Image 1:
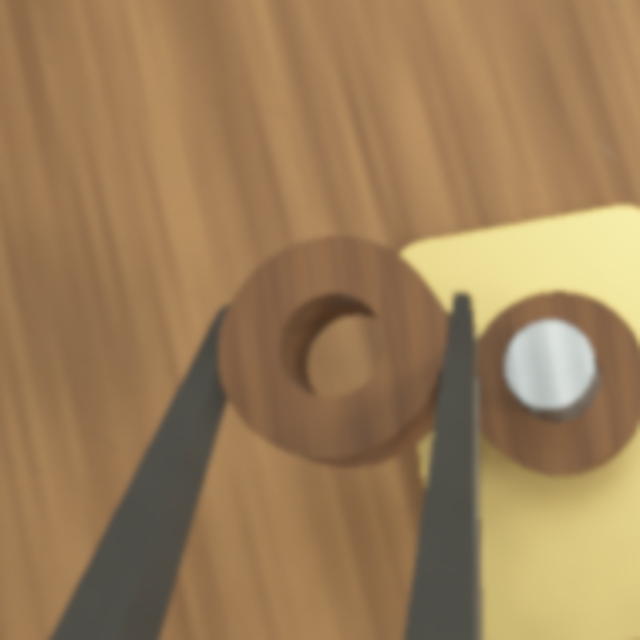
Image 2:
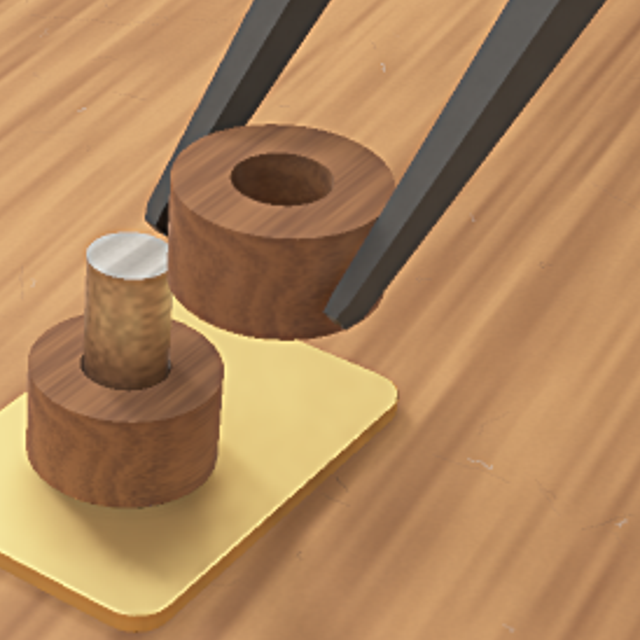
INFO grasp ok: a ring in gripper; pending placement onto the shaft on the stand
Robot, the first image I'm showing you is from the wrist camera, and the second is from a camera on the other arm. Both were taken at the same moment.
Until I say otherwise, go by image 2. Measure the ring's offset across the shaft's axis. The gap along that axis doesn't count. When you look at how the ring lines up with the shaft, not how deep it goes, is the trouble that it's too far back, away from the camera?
No

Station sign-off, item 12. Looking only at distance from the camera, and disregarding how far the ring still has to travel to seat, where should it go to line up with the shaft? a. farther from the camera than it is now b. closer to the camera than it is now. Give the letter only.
a
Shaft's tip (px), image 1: (549, 364)
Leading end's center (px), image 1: (356, 363)
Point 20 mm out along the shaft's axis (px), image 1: (537, 341)
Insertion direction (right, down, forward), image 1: [-0.02, 0.24, 0.97]
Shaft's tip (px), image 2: (130, 255)
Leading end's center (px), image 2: (275, 280)
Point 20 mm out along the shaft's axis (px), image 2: (137, 112)
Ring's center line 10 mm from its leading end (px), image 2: (280, 206)
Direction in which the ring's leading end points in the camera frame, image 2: [0.02, 0.85, 0.53]
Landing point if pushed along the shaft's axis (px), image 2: (270, 331)
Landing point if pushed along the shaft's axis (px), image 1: (367, 370)
